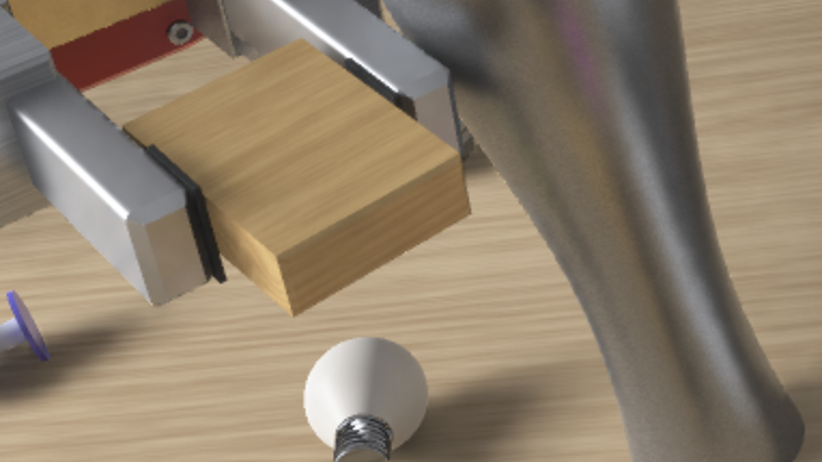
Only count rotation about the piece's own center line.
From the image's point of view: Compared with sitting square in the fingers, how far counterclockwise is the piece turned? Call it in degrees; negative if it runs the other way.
2
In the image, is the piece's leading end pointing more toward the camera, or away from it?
Toward
